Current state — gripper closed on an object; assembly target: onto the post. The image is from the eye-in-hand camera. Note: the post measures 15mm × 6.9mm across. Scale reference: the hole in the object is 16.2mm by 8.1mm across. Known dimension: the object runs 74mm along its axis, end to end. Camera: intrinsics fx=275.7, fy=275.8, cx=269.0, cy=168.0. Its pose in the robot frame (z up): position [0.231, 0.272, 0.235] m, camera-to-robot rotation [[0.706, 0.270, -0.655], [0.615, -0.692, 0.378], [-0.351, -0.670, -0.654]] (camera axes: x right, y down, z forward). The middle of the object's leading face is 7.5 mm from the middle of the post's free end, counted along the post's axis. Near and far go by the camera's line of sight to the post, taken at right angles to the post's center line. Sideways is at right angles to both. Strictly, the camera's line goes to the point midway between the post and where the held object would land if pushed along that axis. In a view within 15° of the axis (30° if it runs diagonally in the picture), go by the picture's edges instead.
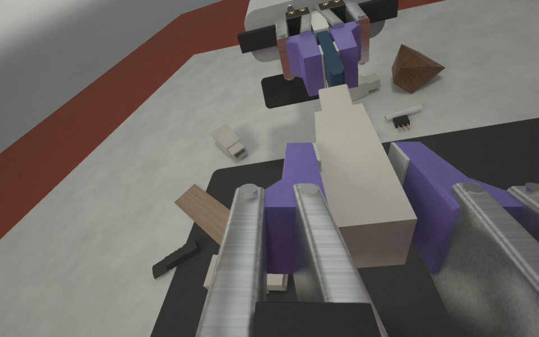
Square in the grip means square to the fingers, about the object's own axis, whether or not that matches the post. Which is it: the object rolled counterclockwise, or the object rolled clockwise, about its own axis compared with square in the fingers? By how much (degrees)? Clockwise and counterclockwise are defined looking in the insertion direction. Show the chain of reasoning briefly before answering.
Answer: Across its leading end, its midline runs from (320,107) to (348,102)
Square in the fingers, that would run from (320,105) to (348,104)
So it's rolled about 13° counterclockwise
So: Counterclockwise, 13 degrees

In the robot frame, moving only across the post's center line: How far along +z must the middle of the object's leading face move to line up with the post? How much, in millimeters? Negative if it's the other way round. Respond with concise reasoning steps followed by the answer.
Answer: Move right ≈ 4.9 mm, along [0.75, 0.65, 0.09]
Move to the far side ≈ -5.1 mm, along [0.08, 0.04, -1.00]
z: 4.9 × 0.09 + -5.1 × -1.0 = 5.5 mm
So: +5.5

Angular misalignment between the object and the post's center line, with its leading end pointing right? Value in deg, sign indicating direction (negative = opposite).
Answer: +3

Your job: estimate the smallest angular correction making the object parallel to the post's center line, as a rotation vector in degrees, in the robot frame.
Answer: [-4, -3, 2]

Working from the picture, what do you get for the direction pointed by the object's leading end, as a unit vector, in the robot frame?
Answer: [-0.62, 0.78, 0.07]

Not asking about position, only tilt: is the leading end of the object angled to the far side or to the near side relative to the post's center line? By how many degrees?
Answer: Near side, 5 degrees

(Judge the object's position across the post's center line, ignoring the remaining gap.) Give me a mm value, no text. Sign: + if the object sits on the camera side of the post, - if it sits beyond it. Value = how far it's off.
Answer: -5.1

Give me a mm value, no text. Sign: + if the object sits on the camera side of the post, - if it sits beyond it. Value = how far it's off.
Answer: -5.1

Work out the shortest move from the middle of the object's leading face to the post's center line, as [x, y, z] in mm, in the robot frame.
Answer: [3.3, 3.0, 5.5]

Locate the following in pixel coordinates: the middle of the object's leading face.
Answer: (334,105)

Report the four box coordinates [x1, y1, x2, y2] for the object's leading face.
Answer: [317, 83, 349, 124]

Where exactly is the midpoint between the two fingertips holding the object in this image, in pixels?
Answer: (349,170)

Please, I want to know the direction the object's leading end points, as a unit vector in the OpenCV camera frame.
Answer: [0.02, -0.75, 0.66]

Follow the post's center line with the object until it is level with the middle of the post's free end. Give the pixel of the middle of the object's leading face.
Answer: (331,97)

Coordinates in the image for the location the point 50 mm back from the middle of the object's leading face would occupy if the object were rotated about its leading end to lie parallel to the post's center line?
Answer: (356,177)

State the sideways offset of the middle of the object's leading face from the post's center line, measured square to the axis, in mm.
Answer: 7.0 mm
